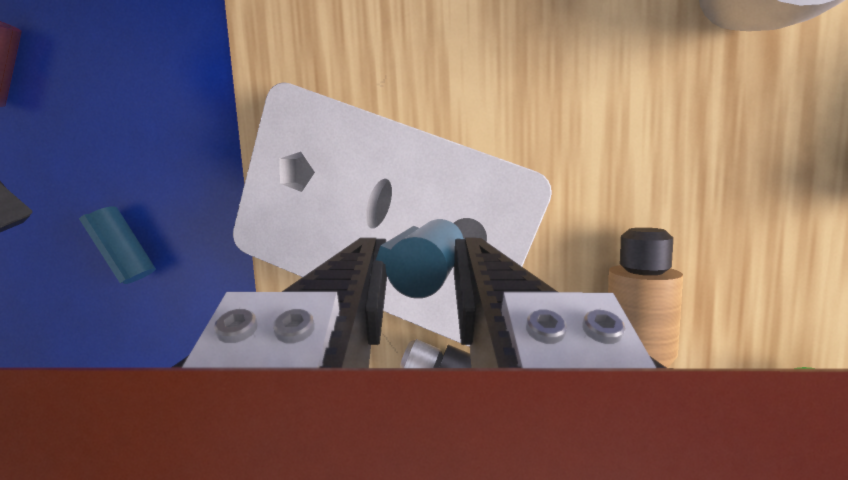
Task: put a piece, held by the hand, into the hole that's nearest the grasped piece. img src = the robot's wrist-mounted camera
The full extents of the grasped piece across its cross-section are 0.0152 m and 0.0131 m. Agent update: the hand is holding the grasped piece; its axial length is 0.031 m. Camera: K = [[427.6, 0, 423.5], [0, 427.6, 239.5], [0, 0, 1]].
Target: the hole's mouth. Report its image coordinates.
x=466, y=237
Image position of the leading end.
x=440, y=242
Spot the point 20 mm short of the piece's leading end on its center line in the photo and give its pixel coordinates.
x=426, y=257
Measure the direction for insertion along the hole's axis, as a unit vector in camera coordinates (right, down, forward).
[0.19, -0.17, 0.97]
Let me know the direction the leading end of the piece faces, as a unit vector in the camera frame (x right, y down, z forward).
[0.20, -0.17, 0.97]
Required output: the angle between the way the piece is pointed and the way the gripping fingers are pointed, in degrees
26
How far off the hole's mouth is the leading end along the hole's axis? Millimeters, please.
Unclear from nearly end-on: roughly 19 to 34 mm. A side view would settle it.
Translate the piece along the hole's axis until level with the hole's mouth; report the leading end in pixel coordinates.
x=453, y=227
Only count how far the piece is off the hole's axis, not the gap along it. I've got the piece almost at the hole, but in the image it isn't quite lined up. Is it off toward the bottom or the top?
top
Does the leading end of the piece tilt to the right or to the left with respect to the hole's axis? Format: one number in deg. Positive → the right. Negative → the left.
0
